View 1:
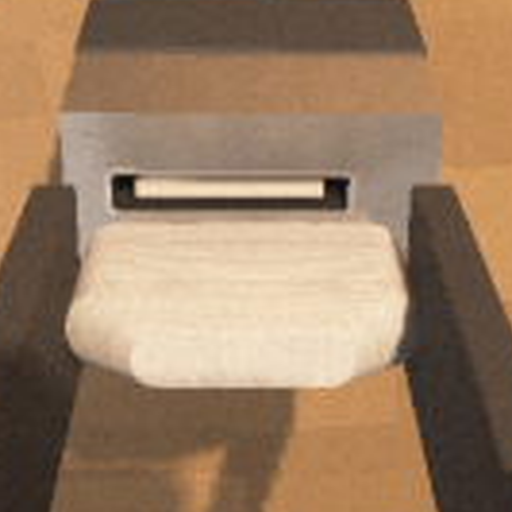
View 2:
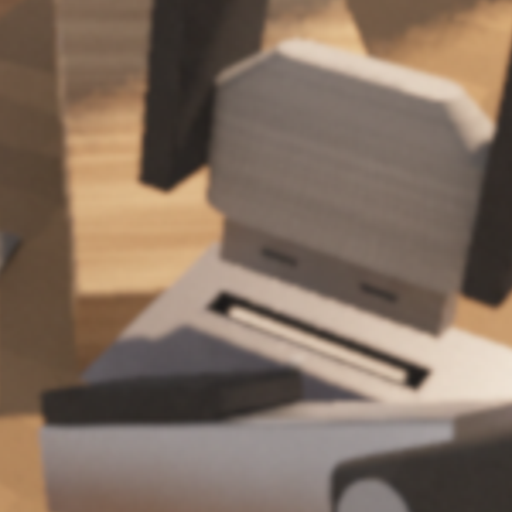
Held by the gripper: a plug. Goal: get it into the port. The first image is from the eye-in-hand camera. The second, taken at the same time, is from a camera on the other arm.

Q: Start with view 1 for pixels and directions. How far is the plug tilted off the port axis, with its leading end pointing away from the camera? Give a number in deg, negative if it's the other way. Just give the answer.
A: 7
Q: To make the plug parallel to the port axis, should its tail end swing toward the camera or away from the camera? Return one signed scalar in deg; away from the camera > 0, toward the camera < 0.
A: 7
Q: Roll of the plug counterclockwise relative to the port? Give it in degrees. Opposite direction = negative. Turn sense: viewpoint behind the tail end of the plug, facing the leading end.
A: 0
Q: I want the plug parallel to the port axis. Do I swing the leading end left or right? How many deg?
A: 0 deg
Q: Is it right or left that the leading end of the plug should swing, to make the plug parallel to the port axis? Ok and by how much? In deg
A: 0 deg
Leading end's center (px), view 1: (243, 230)
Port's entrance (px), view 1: (229, 193)
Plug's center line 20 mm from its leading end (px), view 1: (243, 310)
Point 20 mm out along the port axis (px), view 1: (228, 283)
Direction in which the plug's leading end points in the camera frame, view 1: [-0.01, -0.28, 0.96]
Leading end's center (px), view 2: (332, 291)
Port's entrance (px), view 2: (315, 339)
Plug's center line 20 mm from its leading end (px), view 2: (355, 150)
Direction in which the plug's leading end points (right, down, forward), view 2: [-0.07, 0.87, 0.49]
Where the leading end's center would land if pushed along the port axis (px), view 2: (327, 343)
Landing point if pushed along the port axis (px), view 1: (243, 194)
